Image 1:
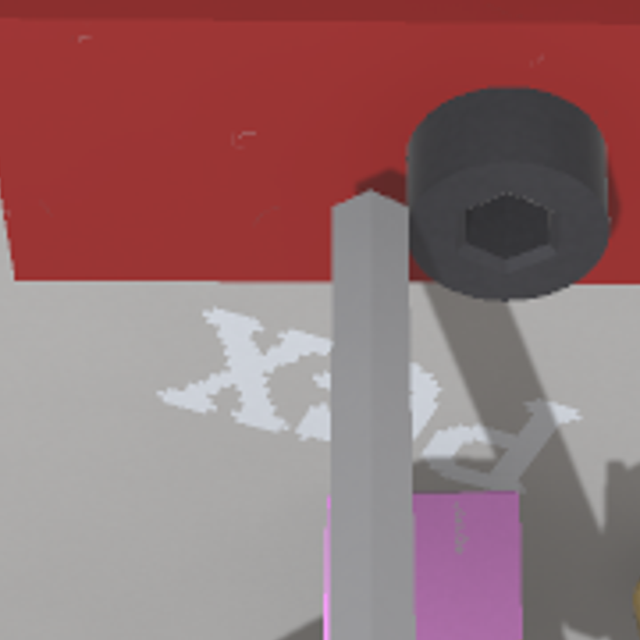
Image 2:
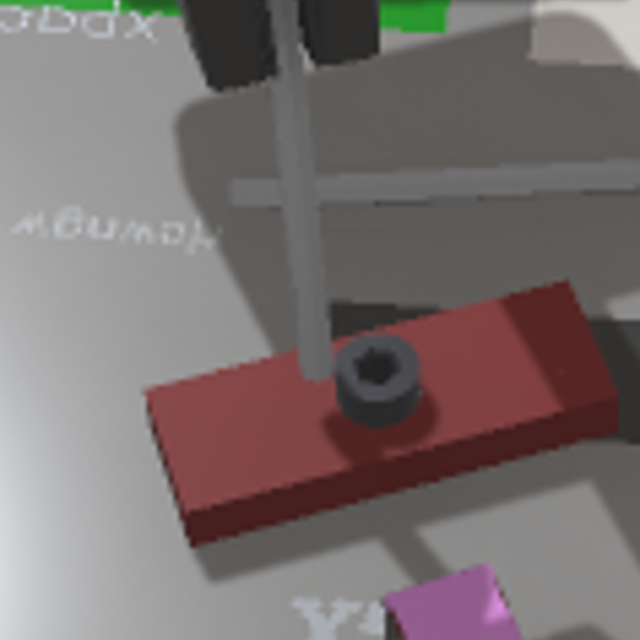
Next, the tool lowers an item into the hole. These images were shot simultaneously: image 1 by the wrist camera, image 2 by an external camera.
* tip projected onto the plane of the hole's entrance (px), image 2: [317, 373]
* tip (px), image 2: [317, 371]
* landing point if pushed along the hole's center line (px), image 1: [370, 215]
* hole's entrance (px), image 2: [377, 366]
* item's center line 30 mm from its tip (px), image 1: [371, 534]
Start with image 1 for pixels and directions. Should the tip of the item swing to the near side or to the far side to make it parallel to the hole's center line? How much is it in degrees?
near side, 8°
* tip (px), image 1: [370, 220]
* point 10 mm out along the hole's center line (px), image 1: [510, 345]
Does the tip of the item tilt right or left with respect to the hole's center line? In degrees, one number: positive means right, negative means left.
-1
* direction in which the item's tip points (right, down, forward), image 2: [0.00, 0.72, 0.70]
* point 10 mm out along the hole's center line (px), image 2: [374, 328]
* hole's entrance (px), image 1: [507, 233]
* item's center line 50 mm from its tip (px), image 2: [292, 137]
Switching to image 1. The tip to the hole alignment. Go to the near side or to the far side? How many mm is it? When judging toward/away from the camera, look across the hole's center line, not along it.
far side, 2 mm
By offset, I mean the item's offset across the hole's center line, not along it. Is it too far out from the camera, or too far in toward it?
Too far in toward the camera, 2 mm.
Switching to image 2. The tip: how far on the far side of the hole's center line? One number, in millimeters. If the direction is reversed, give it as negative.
0
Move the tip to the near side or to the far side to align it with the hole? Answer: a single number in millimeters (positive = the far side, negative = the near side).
0
